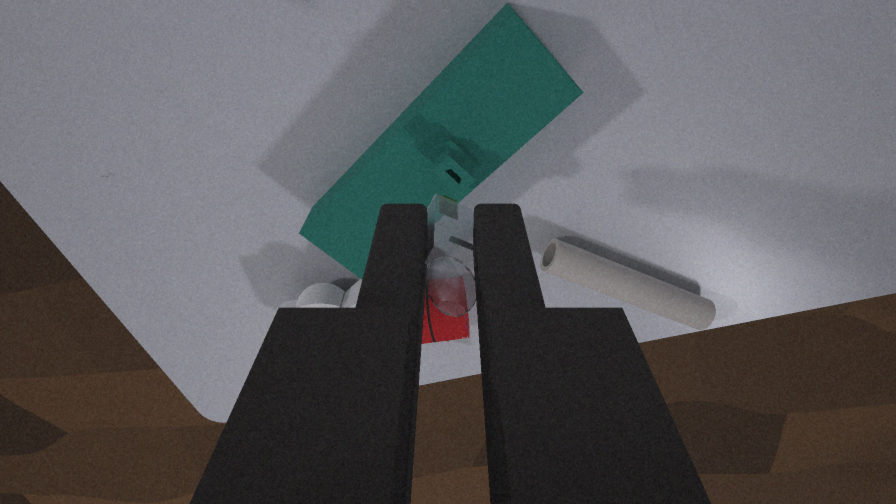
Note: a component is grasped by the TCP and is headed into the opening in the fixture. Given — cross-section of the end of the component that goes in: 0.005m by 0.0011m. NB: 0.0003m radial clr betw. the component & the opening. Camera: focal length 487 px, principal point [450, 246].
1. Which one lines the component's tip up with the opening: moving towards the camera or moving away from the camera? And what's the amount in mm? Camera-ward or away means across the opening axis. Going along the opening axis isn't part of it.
0 mm
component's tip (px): [449, 199]
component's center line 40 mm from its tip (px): [451, 298]
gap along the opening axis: 15 mm
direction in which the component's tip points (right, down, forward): [-0.01, -0.55, 0.83]
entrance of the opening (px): [454, 175]
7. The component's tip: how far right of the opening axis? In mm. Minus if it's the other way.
-1
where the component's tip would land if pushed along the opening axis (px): [449, 174]
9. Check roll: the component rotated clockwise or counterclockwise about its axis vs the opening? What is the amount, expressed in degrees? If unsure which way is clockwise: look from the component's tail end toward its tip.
counterclockwise, 19°
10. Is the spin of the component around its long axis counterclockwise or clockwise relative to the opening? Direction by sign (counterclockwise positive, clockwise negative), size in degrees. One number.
19
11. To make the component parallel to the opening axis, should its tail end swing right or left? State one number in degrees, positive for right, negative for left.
-1
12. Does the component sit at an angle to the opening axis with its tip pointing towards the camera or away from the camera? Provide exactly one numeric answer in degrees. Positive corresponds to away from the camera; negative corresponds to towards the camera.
-1
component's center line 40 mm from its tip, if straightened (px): [447, 295]
